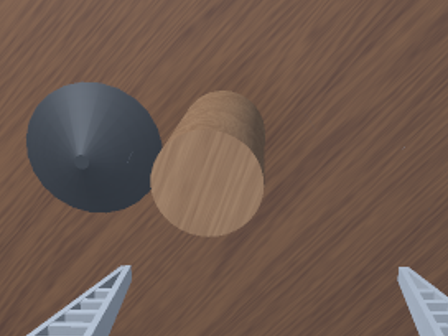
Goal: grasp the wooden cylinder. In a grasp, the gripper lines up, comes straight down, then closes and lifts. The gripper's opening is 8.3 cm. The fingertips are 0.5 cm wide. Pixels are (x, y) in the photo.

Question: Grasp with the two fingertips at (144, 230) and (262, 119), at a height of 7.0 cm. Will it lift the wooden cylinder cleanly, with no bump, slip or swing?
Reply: Yes.
